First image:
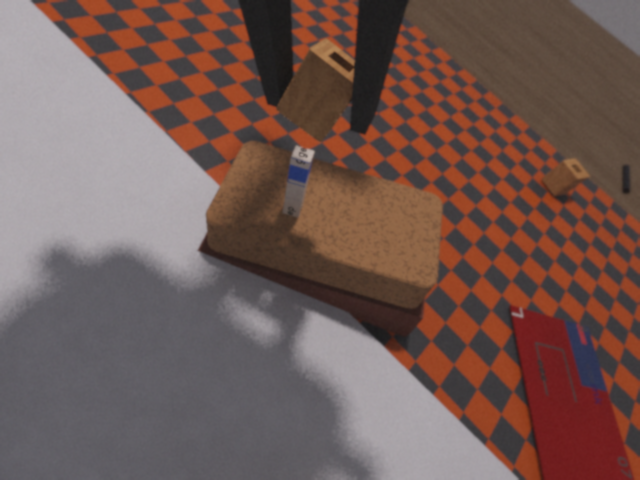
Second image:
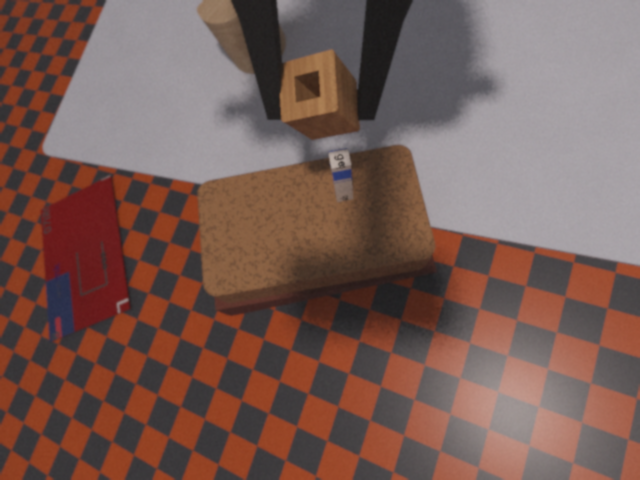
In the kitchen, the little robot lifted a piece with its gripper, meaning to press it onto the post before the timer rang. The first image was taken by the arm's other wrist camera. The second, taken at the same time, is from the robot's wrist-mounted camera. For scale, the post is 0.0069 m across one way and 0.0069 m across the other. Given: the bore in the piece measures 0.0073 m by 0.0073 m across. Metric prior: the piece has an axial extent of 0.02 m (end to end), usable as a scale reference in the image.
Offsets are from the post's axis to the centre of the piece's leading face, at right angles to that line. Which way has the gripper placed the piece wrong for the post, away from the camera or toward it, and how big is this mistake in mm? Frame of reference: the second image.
Away from the camera, 5.8 mm.

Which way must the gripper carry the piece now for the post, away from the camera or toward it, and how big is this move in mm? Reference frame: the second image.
Toward the camera, 5.8 mm.

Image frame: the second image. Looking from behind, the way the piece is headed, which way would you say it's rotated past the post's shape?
Clockwise.

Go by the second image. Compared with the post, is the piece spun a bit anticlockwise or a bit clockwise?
clockwise

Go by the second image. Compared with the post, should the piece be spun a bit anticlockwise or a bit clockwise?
anticlockwise

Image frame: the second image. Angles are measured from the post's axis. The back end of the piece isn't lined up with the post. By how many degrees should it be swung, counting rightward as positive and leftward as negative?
+18°

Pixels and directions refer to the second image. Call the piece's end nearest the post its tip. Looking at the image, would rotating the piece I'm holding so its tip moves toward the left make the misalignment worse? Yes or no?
No

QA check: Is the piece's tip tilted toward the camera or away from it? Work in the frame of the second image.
The tip is tilted 14° away from the camera.

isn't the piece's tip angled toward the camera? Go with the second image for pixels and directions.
no

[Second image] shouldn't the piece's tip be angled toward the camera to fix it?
yes
